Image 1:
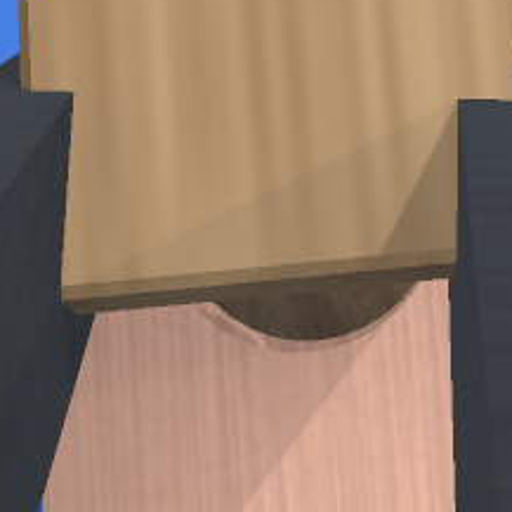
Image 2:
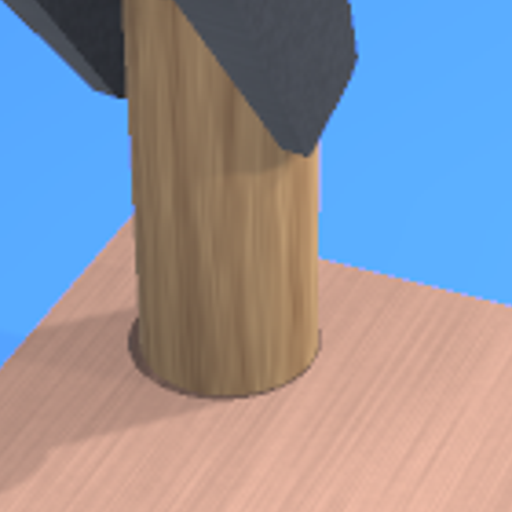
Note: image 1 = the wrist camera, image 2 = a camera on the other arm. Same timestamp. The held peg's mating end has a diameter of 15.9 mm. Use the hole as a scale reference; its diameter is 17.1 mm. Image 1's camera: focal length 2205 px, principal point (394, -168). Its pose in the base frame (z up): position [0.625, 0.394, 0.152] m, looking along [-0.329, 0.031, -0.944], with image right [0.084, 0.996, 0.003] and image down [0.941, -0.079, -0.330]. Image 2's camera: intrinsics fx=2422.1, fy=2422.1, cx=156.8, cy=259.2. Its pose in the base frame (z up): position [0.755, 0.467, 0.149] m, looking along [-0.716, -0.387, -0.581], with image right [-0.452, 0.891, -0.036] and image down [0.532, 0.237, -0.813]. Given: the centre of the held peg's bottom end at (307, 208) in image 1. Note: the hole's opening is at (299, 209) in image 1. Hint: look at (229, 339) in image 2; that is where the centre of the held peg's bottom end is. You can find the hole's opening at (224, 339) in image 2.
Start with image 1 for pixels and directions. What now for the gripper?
Shift the held peg 0.5 mm to the left. Then guide it straight in.
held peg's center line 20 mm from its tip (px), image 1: (293, 143)
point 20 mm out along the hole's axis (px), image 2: (219, 150)
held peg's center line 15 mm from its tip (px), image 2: (225, 199)
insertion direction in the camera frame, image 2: [0.04, 0.81, 0.58]
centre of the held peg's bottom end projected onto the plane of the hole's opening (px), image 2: (229, 341)
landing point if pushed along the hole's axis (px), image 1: (307, 208)
